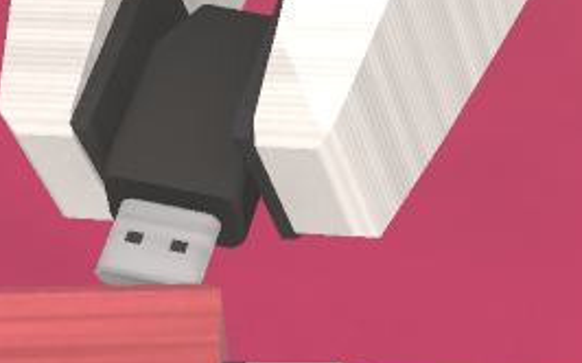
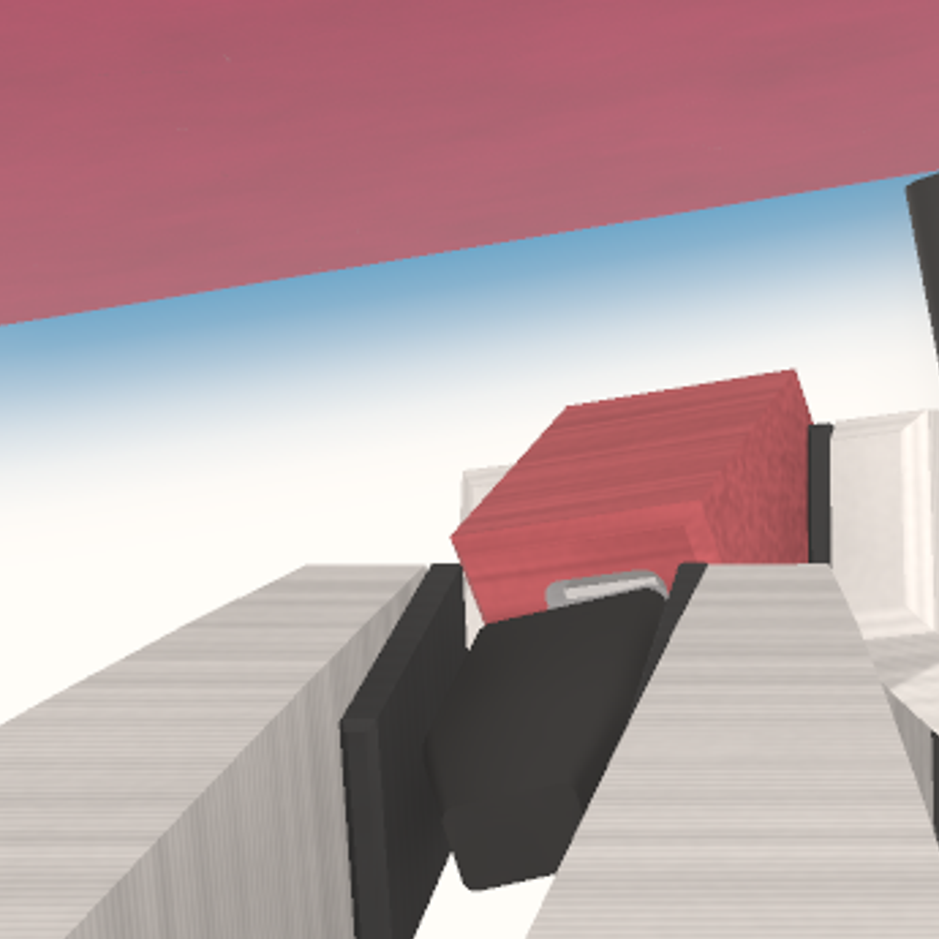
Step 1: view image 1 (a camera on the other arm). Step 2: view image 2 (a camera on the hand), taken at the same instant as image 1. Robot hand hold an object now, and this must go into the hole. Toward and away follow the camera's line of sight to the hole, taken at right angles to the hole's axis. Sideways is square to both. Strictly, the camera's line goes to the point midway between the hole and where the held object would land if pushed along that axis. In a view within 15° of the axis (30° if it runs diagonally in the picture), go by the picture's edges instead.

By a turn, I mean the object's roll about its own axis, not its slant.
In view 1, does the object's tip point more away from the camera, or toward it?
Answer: Toward
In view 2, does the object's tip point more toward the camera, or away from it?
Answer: Away
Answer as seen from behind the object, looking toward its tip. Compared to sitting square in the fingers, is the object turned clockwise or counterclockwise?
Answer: Counterclockwise
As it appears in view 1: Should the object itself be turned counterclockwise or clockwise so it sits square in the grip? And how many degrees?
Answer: Counterclockwise, 14°
